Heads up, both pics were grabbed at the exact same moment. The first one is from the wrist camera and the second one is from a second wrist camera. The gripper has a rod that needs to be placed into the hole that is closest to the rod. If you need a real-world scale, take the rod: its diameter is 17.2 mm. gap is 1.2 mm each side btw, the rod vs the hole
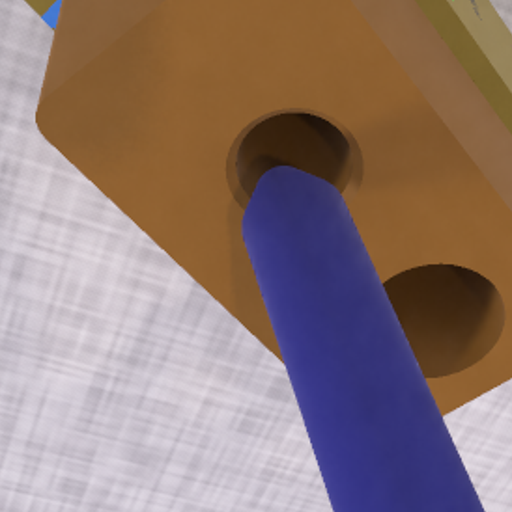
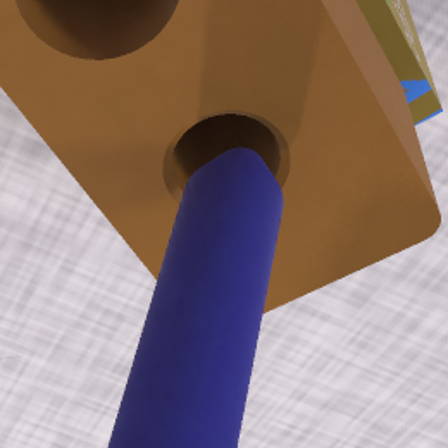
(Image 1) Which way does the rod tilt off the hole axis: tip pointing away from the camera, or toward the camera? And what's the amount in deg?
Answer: away, 1°

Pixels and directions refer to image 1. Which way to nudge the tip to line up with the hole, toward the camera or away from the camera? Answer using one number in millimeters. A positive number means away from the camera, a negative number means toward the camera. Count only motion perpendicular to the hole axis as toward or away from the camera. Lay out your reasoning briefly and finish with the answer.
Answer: Image 1: tip at (281, 188), hole at (294, 171)
Image 2: tip at (240, 168), hole at (225, 166)
Let g be the gap along the axis, d the offset away from image 1's camera, and s the offset to the right in image 1
s ≈ -2.3 mm
In image 1 it looks 2.7 mm out along the axis: 0.53 g + 0.85 d + 0.01 s = 2.7
In image 2 it looks 0.6 mm out along the axis: 0.55 g - 0.82 d - 0.14 s = 0.6
Solving: g = 2.7 mm, d = 1.5 mm
Final answer: -1.5
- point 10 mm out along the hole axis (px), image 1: (296, 204)
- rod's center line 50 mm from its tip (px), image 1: (356, 382)
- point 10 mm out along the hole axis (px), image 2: (228, 199)
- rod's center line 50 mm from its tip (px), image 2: (195, 355)
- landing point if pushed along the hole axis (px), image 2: (240, 159)
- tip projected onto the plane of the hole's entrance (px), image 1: (281, 179)
